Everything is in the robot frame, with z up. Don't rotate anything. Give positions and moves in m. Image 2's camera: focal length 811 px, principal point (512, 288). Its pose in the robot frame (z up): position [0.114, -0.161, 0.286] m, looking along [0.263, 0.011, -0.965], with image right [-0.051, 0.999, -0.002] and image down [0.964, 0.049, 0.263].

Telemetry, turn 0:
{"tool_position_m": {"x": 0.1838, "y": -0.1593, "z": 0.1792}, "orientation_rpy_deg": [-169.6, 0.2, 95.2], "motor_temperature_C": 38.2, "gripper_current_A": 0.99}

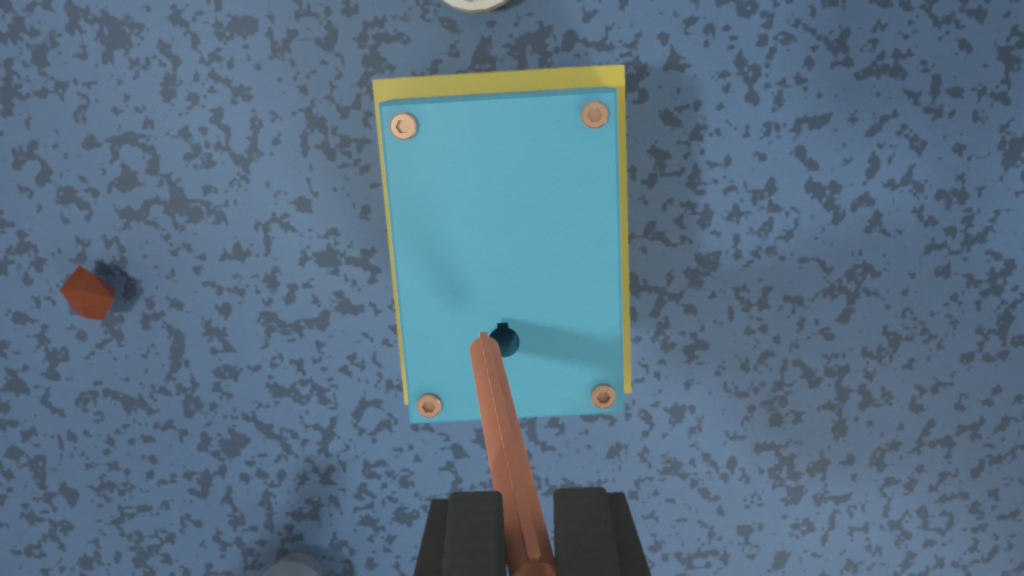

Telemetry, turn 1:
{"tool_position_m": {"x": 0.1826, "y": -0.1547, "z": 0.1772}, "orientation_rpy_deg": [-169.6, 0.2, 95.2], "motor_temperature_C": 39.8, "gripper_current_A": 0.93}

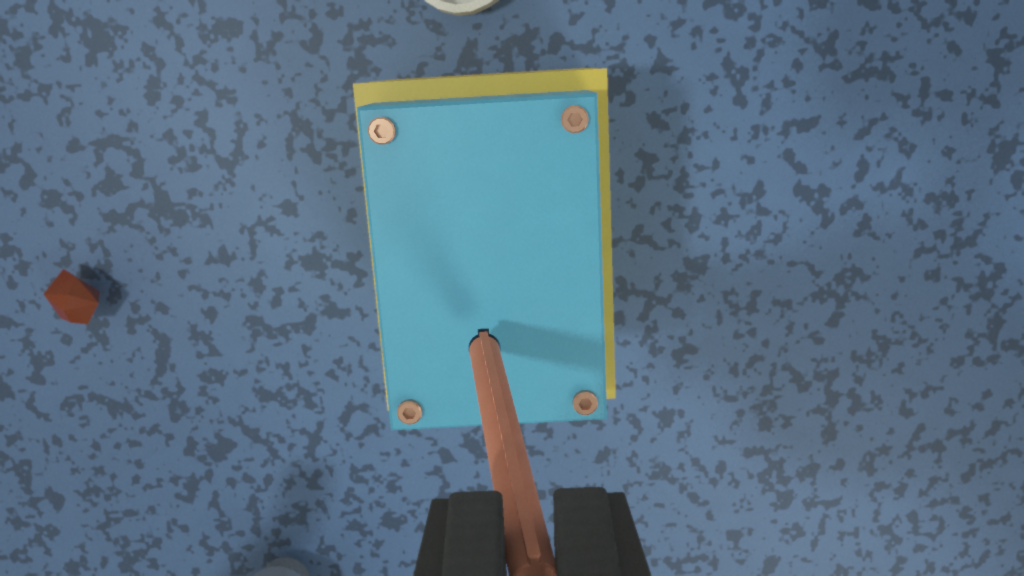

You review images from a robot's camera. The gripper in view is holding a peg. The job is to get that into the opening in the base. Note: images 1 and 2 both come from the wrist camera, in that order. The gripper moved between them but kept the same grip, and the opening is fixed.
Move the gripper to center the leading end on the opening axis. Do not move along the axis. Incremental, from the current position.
{"x": 0.0031, "y": -0.0001, "z": 0.0000}
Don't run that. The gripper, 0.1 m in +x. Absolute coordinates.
{"x": 0.2826, "y": -0.1547, "z": 0.1772}
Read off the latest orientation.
[-169.6, 0.2, 95.2]
